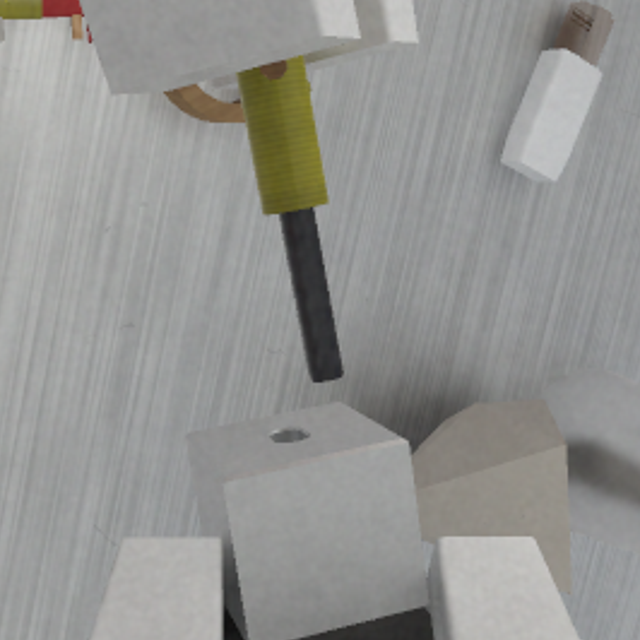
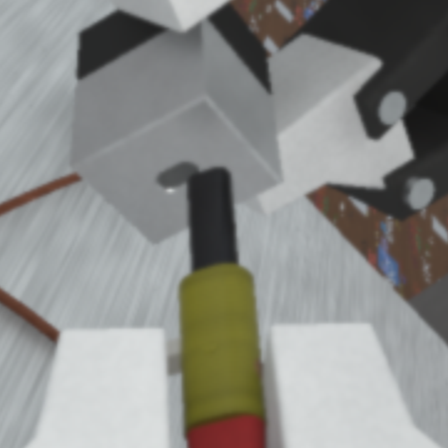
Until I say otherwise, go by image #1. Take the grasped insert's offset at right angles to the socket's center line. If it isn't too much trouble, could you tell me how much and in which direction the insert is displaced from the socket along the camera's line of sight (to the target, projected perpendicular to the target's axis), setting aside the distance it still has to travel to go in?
5 mm toward the camera
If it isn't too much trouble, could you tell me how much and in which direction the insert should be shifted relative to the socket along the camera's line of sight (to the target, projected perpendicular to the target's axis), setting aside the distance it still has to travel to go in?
5 mm away from the camera
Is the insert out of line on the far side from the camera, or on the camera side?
On the camera side, 5 mm.
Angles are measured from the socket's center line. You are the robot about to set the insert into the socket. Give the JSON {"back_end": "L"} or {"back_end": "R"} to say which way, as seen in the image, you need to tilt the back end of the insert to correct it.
{"back_end": "R"}
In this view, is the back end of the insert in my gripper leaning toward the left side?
Yes
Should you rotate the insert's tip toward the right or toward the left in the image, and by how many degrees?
Toward the left, 2°
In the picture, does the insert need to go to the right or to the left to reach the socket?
It needs to go to the left.
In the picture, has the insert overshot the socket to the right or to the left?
It has overshot to the right.
